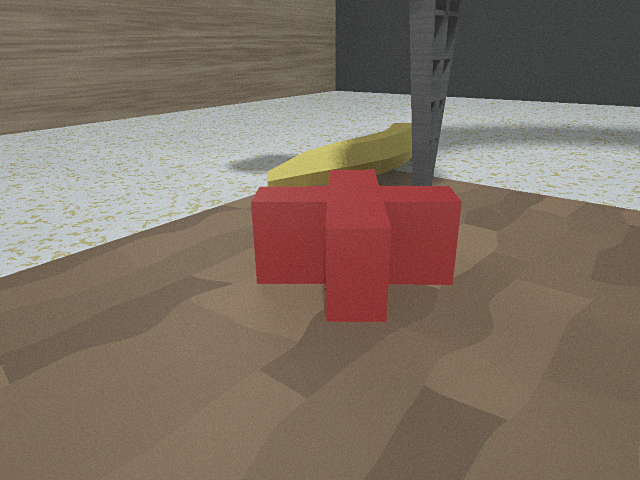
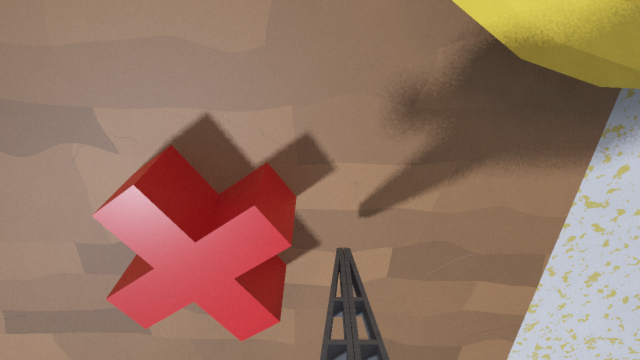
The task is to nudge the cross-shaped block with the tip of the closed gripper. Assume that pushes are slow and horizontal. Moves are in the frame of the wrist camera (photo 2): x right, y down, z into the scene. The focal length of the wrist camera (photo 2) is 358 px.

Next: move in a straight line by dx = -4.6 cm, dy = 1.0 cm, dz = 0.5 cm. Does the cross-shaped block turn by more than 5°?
Yes

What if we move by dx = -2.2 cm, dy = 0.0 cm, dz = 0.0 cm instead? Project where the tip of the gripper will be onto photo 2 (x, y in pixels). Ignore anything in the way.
(290, 254)

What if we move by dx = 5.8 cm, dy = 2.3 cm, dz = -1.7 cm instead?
(506, 327)

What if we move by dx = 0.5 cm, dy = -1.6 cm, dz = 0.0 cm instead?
(355, 216)

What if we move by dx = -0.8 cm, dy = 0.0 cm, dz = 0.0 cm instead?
(322, 254)
